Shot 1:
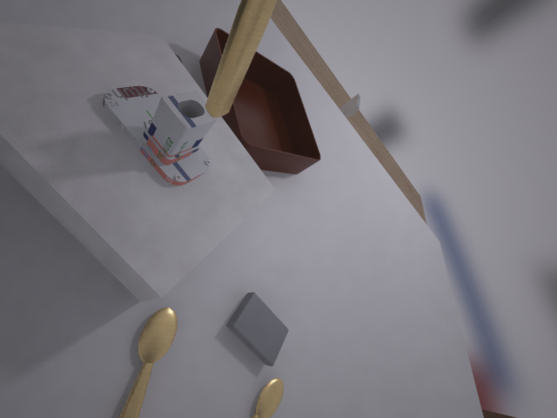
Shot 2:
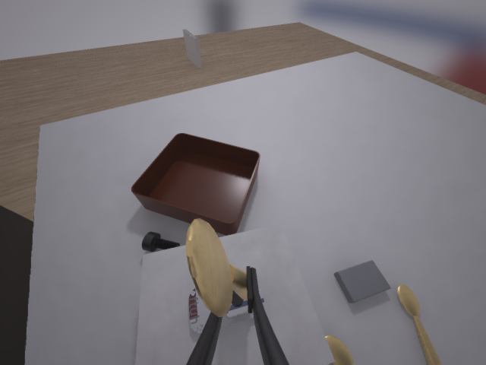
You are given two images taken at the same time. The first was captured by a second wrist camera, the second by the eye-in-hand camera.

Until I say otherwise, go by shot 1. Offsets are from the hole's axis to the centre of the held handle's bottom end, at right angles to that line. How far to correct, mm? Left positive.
12.8 mm

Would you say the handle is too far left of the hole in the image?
No

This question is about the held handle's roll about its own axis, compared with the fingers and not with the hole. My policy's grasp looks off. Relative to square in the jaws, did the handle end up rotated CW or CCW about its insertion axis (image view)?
CCW

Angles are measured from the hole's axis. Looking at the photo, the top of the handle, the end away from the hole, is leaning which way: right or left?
left

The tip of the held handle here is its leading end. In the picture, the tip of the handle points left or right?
right

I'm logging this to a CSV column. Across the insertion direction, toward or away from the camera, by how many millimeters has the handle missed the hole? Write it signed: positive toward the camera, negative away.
8.2

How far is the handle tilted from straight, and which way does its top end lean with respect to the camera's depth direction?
5 degrees, top end away from the camera

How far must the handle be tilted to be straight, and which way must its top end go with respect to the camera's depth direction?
5 degrees, top end toward the camera

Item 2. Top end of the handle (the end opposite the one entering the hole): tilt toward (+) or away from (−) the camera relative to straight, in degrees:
-5°
